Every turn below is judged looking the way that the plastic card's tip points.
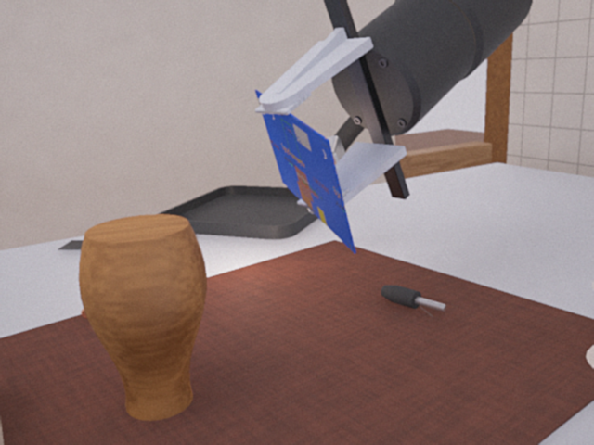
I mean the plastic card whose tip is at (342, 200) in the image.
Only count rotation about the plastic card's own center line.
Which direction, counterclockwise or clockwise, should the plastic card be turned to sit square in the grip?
clockwise
